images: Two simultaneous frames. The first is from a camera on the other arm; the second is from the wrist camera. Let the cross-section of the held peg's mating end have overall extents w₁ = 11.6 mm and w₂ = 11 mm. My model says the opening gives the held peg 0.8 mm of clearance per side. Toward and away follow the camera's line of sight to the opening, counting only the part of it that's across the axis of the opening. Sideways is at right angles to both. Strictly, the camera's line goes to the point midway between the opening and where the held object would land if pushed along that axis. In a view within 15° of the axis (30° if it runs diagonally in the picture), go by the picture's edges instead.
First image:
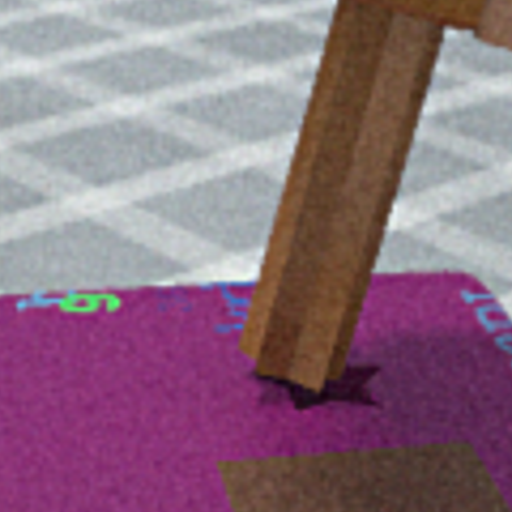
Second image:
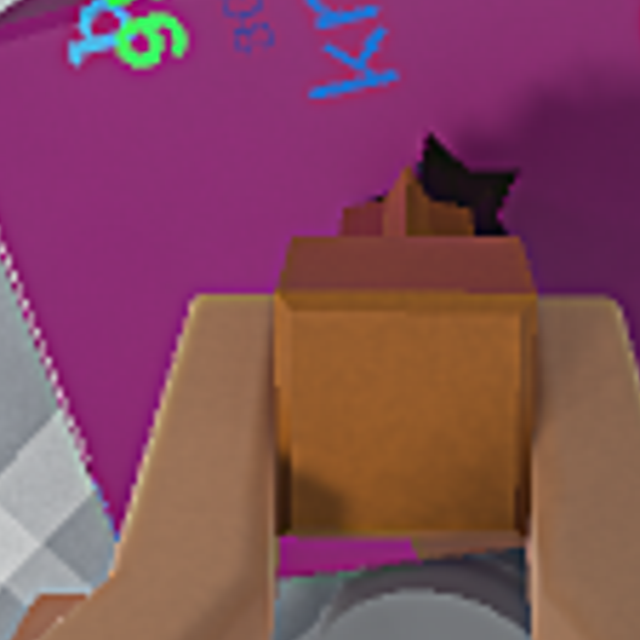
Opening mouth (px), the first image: [324, 380]
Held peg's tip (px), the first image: [288, 368]
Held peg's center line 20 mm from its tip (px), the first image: [341, 189]
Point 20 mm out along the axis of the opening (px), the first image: [334, 207]
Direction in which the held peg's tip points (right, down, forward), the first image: [-0.27, 0.92, 0.28]
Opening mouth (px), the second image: [451, 210]
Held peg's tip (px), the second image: [406, 228]
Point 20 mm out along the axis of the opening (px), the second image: [402, 304]
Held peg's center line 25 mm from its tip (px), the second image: [405, 294]
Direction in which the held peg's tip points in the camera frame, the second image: [-0.01, -0.24, 0.97]
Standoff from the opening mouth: 1.8 mm
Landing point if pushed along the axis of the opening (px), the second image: [410, 221]
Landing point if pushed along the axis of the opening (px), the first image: [287, 383]
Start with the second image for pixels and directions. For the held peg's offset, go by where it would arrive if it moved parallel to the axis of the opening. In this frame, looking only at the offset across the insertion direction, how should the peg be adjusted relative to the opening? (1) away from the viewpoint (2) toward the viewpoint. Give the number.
2
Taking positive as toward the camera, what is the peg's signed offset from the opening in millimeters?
-3.0 mm
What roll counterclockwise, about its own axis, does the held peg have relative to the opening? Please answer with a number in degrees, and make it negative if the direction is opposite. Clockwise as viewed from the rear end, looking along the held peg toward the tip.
-16.5
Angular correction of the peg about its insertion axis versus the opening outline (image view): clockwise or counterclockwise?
counterclockwise
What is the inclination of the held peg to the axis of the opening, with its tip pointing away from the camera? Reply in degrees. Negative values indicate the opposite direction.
16.2
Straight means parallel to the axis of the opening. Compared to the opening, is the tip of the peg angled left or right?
Left.
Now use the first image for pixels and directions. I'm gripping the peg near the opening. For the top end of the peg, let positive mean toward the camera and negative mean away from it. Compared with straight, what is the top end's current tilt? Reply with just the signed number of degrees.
-11.4
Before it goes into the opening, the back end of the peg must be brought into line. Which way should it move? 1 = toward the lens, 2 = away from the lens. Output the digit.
1
